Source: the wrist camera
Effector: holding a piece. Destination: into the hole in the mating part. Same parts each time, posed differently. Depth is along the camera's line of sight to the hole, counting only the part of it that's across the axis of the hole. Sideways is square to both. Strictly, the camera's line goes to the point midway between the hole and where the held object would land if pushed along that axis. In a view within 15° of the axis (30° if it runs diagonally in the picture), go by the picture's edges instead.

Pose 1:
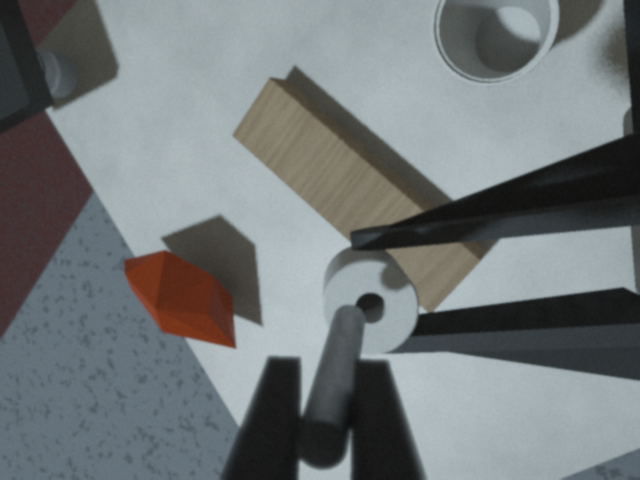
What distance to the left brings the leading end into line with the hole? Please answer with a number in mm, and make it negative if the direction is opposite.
-4

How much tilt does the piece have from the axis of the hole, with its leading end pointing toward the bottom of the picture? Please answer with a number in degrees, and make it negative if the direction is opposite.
-4

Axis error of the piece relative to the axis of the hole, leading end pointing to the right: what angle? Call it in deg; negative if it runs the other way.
6
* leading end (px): (349, 320)
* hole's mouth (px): (370, 308)

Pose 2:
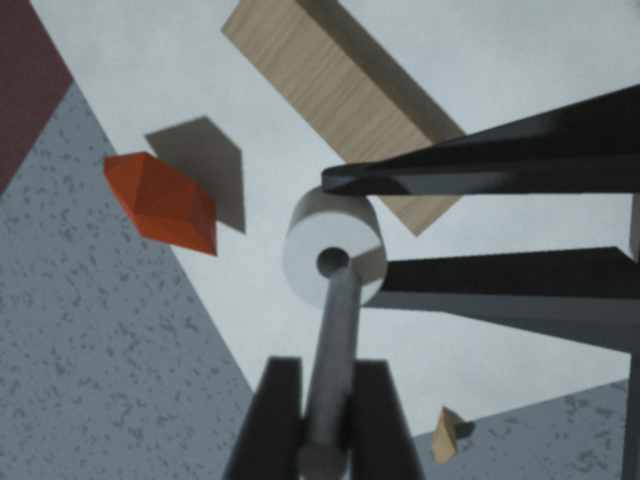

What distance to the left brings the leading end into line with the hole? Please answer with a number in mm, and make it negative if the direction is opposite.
2

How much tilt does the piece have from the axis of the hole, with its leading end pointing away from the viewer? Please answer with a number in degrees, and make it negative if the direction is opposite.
-7

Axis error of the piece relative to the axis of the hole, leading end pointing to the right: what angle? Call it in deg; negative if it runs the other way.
4
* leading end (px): (345, 282)
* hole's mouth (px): (333, 263)

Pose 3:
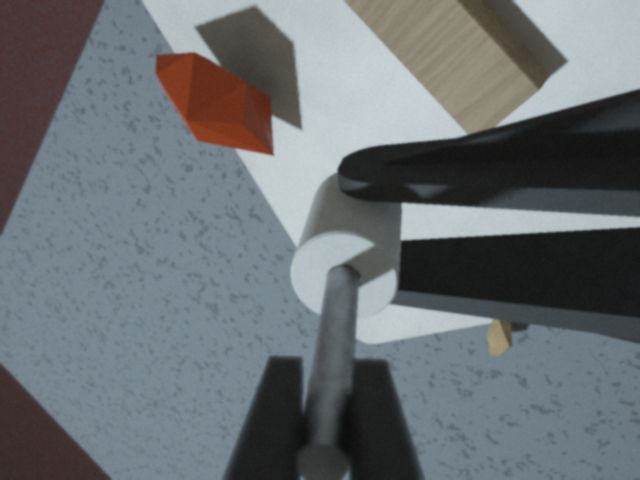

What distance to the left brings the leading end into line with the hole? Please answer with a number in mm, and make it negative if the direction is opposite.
0

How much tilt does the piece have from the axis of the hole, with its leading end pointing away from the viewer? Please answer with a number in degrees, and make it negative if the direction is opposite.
8

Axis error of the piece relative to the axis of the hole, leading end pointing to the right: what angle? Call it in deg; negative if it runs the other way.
-2
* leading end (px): (342, 281)
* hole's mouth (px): (343, 279)

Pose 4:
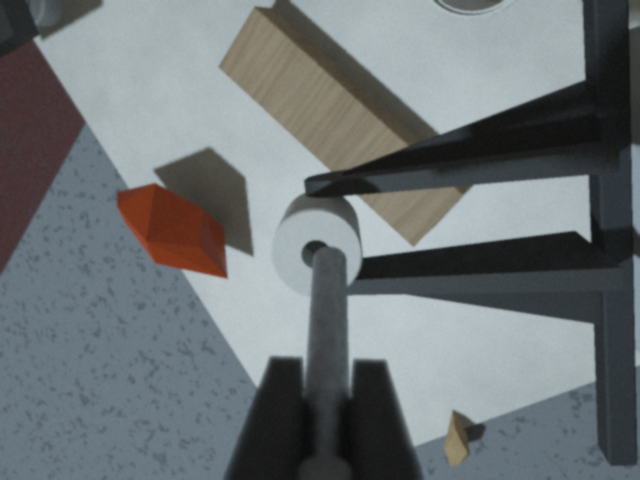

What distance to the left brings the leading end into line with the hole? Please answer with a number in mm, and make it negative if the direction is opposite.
3

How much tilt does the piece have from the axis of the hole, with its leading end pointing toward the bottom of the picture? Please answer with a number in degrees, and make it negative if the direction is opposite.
-17

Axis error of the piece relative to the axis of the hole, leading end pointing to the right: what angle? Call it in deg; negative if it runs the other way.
0
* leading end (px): (329, 260)
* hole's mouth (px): (316, 254)

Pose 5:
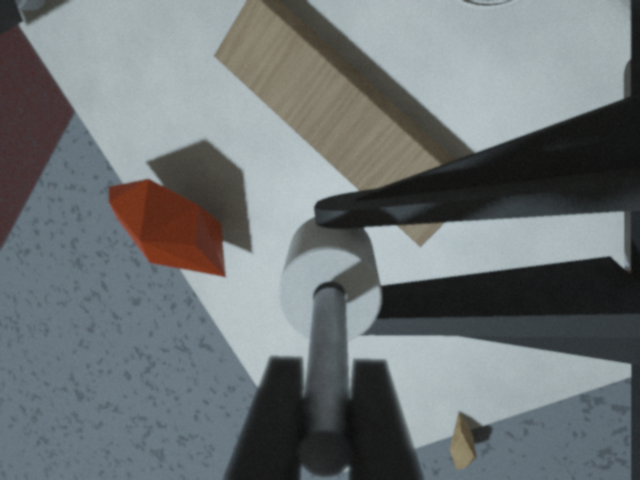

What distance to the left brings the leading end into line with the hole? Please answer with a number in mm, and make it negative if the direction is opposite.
0

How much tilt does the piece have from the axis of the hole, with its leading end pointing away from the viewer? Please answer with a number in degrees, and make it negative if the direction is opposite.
0

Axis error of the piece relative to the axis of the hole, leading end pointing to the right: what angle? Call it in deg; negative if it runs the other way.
0
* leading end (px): (329, 303)
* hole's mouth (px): (329, 297)

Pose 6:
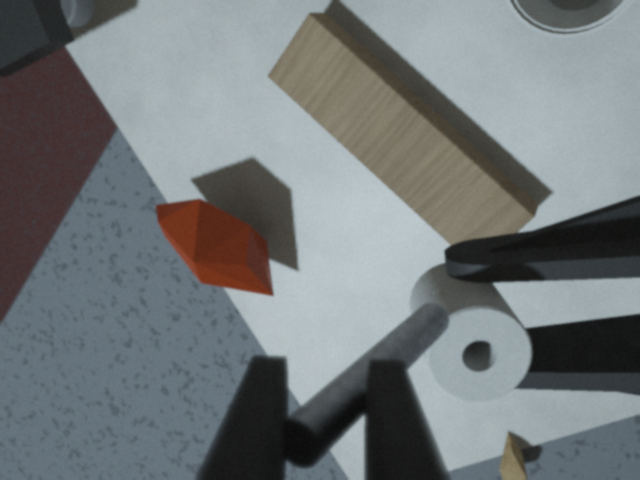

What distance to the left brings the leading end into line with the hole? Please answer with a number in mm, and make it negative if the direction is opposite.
-4

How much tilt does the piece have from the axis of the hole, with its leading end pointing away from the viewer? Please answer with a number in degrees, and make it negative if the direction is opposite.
15

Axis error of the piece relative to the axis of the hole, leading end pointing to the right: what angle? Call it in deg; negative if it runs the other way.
24
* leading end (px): (432, 319)
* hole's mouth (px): (479, 356)

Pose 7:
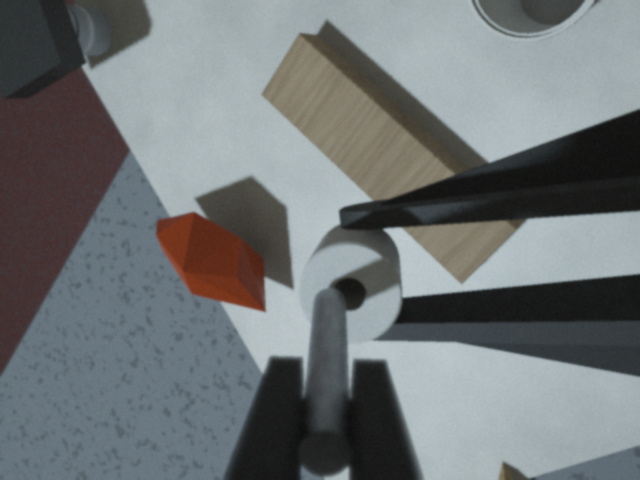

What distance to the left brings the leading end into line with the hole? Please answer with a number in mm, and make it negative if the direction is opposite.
-3

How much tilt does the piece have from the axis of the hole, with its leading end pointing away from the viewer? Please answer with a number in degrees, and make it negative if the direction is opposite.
-4

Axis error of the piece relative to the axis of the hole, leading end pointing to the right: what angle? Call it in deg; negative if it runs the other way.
-6
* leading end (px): (329, 303)
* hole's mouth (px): (349, 294)

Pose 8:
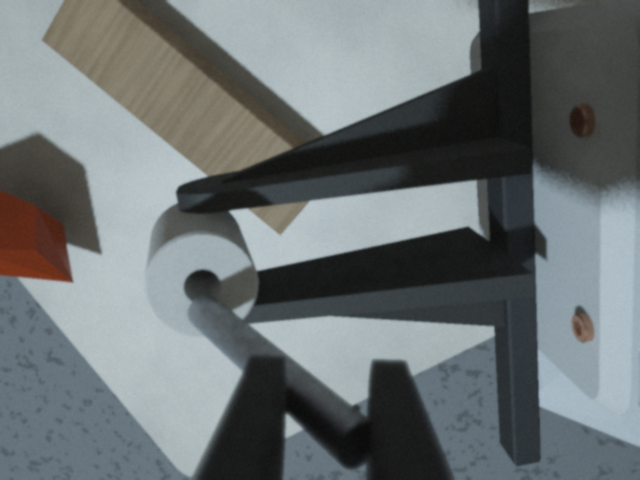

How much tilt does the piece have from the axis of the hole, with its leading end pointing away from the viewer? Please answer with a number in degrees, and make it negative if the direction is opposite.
-2

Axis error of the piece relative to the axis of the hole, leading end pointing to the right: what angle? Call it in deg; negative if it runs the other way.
-20
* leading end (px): (203, 311)
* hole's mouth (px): (202, 286)
